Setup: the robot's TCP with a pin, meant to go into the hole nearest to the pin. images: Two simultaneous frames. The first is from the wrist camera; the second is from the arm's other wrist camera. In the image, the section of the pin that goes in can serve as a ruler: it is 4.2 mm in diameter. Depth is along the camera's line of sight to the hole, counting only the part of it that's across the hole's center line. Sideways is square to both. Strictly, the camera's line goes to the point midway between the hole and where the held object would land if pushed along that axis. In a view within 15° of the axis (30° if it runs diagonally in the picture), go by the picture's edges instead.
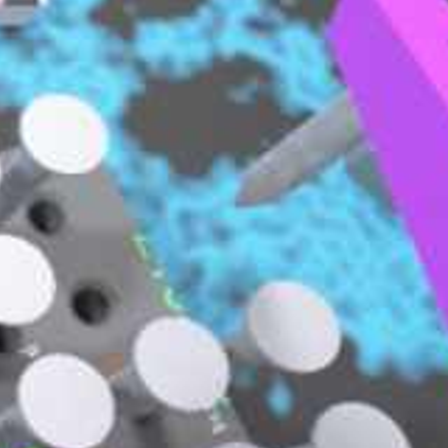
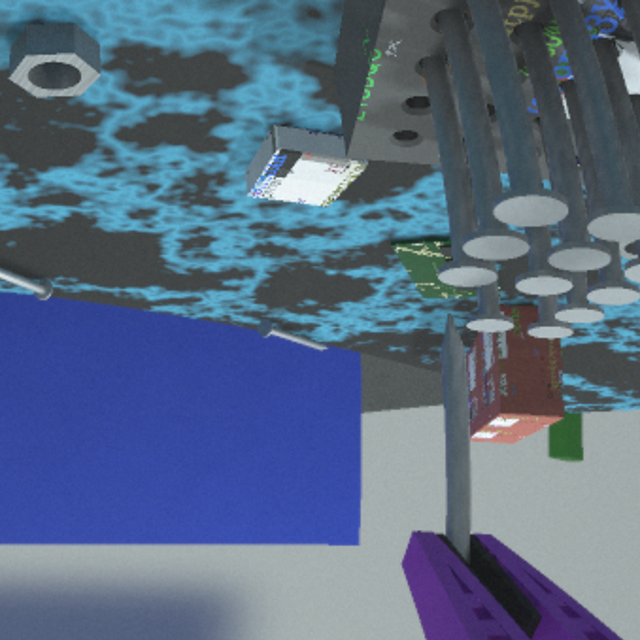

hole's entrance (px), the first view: (93, 304)
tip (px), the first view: (236, 205)
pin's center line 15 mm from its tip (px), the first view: (308, 151)
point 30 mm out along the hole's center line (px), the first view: (198, 231)
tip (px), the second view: (449, 313)
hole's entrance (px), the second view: (419, 106)
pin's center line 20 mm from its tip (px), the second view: (457, 436)
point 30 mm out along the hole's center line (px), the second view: (441, 259)
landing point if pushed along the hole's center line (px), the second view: (423, 105)
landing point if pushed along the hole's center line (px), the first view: (90, 307)

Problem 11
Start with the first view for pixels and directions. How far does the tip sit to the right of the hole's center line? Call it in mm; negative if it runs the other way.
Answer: -0.5

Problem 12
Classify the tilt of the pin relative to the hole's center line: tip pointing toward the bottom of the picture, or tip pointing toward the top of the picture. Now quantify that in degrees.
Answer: 0°
